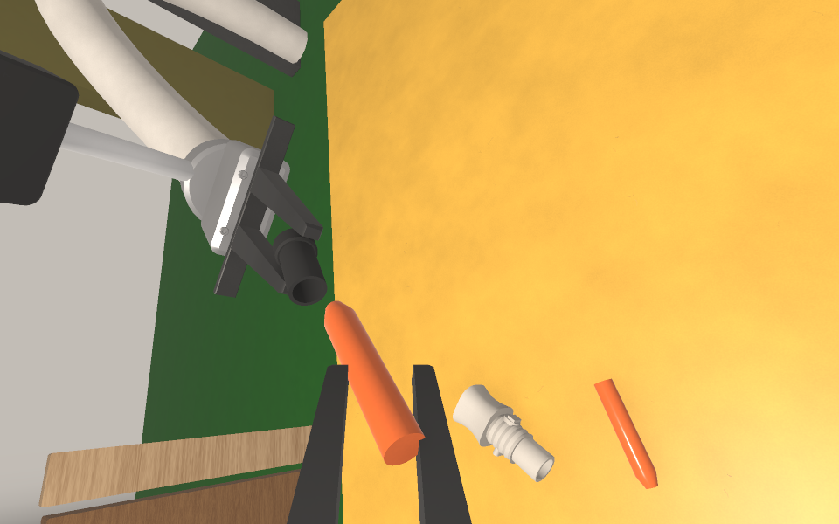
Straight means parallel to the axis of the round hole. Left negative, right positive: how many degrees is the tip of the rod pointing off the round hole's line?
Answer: -4°
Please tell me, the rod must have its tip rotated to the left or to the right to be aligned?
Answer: To the right.
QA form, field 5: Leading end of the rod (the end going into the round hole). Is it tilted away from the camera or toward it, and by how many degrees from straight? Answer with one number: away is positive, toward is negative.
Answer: 5°
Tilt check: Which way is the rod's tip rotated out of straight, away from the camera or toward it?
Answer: The tip is rotated 5° away from the camera.
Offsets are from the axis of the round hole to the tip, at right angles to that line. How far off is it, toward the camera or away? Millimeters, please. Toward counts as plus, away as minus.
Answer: +7.2 mm
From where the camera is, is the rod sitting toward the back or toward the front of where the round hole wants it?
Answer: front
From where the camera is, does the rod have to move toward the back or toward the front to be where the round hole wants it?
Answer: back
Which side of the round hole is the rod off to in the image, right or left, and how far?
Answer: Right, 6.8 mm
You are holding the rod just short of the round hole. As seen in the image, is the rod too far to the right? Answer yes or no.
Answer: Yes
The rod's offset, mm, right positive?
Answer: 6.8 mm
